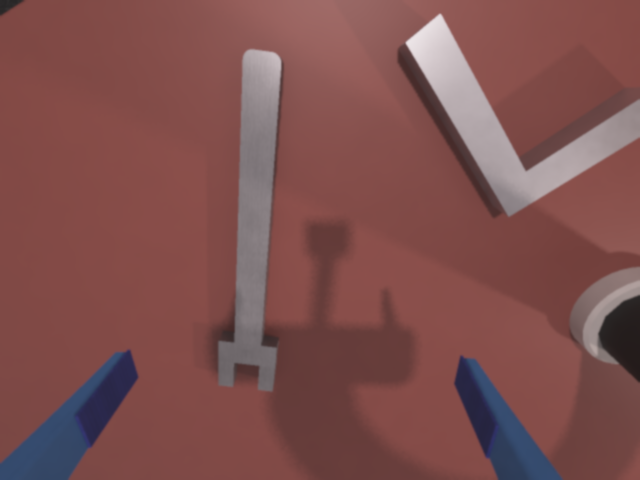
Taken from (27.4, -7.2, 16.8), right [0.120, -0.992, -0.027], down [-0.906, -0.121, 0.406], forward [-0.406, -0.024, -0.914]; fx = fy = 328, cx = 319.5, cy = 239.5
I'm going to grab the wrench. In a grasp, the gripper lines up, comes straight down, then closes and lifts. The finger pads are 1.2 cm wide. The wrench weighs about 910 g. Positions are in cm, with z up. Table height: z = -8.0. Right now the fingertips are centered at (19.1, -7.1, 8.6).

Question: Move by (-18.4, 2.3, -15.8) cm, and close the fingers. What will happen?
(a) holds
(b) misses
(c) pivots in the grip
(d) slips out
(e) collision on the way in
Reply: c

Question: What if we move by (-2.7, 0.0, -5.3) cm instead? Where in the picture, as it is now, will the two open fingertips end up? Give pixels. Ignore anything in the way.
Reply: (196, 326) and (404, 329)

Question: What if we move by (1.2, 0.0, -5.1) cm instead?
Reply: (191, 260) and (425, 262)

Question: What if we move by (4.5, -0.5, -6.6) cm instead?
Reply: (213, 186) and (445, 187)

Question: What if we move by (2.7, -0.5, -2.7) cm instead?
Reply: (179, 258) and (465, 261)
